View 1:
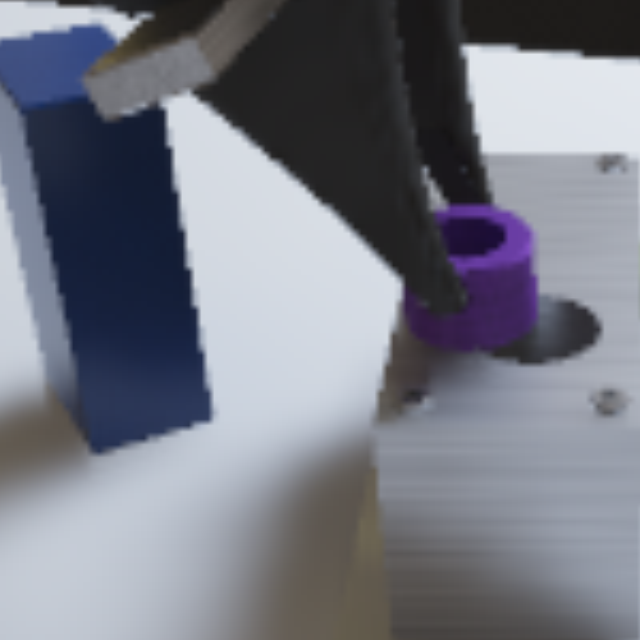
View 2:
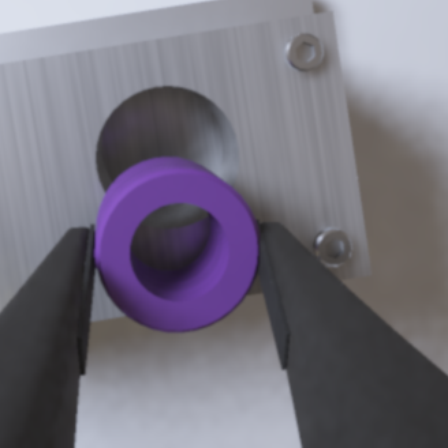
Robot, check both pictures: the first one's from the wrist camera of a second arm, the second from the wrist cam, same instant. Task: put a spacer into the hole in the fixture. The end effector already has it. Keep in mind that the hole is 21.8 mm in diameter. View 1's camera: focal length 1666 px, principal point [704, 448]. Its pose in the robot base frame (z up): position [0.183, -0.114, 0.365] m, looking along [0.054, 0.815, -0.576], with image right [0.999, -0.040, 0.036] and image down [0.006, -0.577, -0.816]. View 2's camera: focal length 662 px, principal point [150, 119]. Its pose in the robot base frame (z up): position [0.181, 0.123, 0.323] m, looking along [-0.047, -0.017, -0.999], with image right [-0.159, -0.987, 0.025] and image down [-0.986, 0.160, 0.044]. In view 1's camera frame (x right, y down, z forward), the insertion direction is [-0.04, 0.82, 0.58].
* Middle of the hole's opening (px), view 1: [534, 328]
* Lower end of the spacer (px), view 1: [471, 313]
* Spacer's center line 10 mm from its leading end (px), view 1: [467, 260]
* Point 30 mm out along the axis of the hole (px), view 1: [530, 160]
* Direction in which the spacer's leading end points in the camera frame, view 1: [-0.03, 0.79, 0.62]
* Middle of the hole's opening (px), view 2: [167, 157]
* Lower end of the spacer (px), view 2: [168, 228]
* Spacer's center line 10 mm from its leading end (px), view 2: [175, 244]
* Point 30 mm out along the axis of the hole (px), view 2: [181, 186]
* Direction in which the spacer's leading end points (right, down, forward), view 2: [-0.07, -0.05, 1.00]
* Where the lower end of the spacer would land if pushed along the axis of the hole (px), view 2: [167, 226]
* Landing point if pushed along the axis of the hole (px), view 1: [471, 322]
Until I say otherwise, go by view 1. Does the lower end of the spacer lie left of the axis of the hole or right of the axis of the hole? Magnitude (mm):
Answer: Left, 10.1 mm
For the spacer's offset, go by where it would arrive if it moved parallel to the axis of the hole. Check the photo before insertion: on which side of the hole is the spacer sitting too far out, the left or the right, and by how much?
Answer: The left, 10.1 mm
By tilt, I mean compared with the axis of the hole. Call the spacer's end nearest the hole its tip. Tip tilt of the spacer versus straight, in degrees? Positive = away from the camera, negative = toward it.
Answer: +2.8°
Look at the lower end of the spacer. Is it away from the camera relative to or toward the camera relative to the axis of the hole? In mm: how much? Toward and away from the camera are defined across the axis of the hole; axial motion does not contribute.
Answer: Away, 2.5 mm
